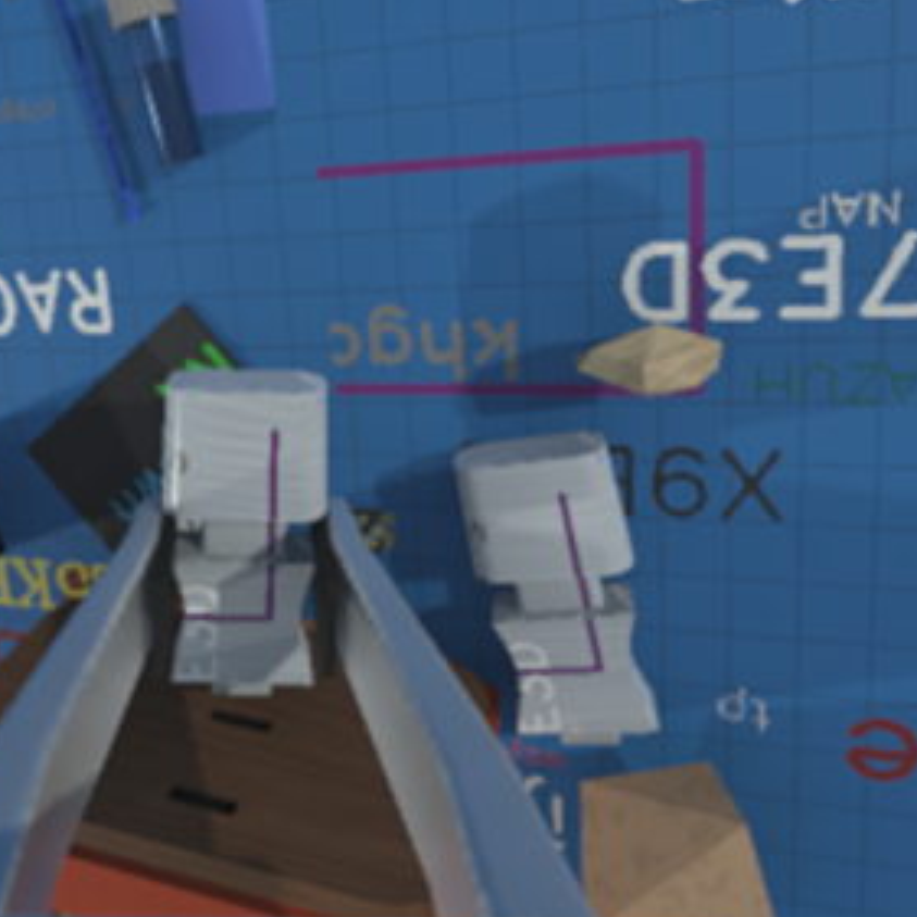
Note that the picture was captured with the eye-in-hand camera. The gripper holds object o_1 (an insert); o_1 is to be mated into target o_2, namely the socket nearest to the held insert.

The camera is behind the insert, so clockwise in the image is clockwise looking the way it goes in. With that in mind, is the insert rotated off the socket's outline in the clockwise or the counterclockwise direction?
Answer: It's rotated off in the counterclockwise direction.
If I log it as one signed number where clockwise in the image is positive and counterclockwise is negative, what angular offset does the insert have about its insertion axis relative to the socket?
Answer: -18°
